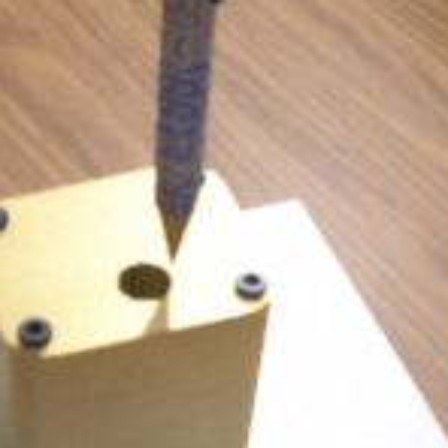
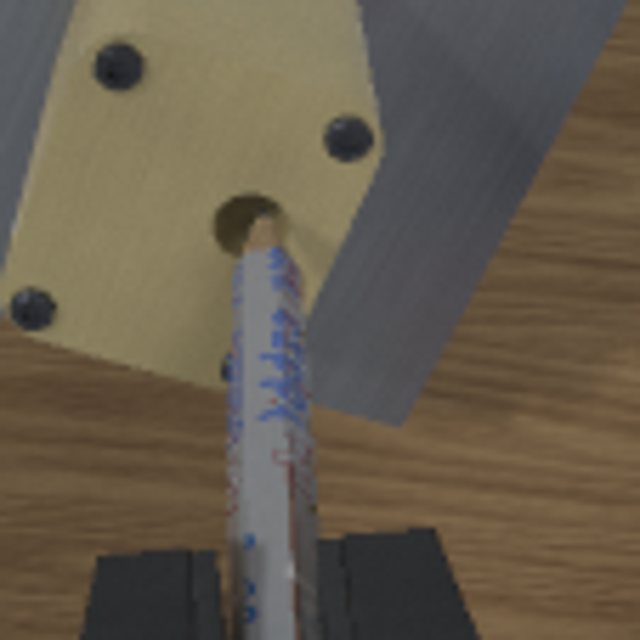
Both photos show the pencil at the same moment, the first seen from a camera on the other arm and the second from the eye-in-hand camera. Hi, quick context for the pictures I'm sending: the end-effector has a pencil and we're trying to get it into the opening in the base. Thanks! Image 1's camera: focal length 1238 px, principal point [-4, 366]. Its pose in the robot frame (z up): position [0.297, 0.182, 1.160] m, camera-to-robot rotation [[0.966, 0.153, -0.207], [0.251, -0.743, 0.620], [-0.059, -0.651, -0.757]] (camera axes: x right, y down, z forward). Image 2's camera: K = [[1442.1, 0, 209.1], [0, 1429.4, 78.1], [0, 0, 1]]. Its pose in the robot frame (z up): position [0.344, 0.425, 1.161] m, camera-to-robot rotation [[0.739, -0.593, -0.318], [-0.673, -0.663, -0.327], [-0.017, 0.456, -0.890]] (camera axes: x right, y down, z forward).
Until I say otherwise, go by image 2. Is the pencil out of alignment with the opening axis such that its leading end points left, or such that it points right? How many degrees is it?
0 degrees

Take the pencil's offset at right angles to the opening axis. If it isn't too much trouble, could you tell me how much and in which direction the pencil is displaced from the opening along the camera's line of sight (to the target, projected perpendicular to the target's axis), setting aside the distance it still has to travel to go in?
4.9 mm toward the camera

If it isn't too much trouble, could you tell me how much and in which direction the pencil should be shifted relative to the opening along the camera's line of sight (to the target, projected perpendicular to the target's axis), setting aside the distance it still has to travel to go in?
4.9 mm away from the camera
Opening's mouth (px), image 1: [144, 281]
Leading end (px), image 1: [172, 263]
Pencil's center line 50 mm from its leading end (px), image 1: [188, 32]
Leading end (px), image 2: [264, 209]
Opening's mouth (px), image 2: [251, 227]
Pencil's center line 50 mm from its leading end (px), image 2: [272, 468]
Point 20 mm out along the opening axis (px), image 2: [252, 314]
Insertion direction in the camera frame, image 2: [0.02, -0.46, 0.89]
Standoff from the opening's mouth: 3.1 mm
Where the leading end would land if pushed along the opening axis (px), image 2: [263, 196]
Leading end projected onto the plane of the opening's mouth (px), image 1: [171, 275]
